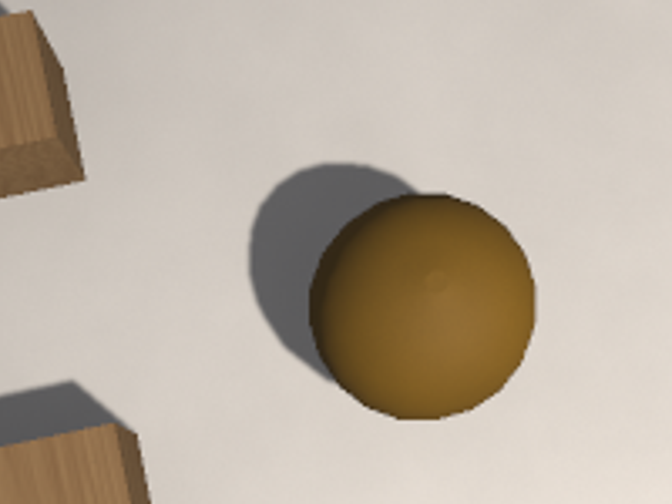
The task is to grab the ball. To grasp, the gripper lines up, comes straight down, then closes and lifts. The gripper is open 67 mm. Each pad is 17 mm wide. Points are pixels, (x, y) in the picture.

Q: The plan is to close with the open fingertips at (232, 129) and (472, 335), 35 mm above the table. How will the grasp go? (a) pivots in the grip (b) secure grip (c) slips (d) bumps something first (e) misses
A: d
